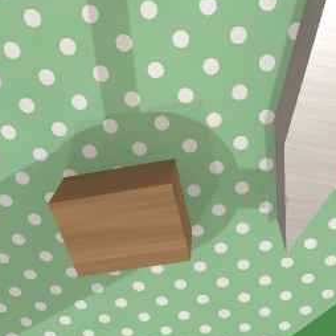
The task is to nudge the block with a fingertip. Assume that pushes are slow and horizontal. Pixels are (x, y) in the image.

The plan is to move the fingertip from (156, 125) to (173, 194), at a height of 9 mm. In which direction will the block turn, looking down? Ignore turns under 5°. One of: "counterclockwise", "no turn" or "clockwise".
clockwise
